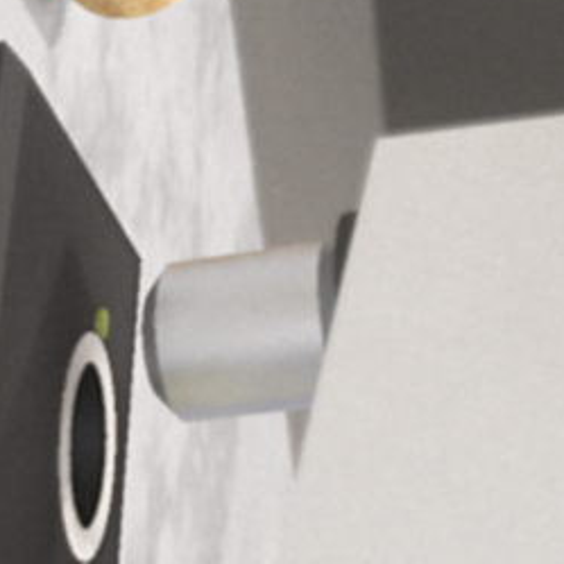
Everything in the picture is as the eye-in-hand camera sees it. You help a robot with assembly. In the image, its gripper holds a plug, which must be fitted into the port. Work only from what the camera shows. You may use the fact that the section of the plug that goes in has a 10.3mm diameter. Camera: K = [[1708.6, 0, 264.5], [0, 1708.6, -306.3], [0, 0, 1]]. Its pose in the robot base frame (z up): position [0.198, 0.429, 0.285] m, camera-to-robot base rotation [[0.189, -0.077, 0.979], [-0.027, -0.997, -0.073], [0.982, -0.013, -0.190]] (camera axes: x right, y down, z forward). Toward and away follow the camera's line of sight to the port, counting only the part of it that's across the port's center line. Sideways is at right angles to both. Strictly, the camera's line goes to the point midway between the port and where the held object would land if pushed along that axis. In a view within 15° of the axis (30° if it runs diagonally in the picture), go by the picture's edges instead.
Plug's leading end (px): (158, 343)
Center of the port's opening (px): (88, 444)
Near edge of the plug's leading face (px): (141, 343)
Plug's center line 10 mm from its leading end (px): (300, 325)
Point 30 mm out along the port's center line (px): (525, 438)
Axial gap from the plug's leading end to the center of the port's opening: 5.9 mm
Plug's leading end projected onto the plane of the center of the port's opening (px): (73, 345)
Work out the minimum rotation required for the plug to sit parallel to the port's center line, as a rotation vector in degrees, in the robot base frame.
[7, 3, -1]
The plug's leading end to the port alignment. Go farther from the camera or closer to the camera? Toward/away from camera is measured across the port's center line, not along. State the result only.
Farther
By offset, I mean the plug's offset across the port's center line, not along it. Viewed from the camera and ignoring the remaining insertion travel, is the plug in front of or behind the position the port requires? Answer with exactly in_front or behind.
in_front
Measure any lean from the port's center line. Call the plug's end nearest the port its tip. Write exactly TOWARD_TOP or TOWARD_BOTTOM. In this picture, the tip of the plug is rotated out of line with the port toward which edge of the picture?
TOWARD_BOTTOM
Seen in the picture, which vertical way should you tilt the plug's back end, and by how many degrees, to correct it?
Down, 5°
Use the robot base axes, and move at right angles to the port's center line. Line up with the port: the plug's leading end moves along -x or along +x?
+x
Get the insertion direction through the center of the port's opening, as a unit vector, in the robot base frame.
[-0.05, -0.06, -1.00]
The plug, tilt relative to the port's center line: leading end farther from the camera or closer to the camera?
Farther
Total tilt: 8°
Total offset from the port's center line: 7.7 mm
